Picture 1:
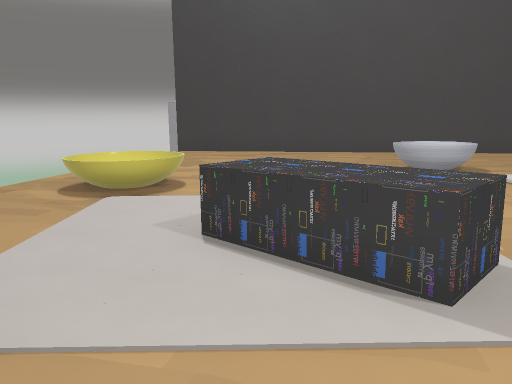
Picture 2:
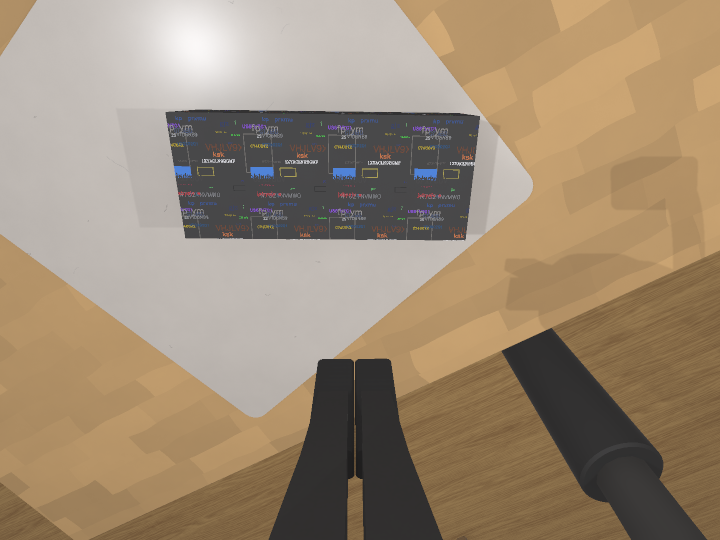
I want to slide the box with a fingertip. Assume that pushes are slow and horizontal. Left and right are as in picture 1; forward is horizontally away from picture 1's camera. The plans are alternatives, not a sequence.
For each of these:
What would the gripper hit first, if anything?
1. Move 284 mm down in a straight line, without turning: The box
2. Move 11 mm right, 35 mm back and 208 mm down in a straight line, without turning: The box
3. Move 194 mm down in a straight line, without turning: The box
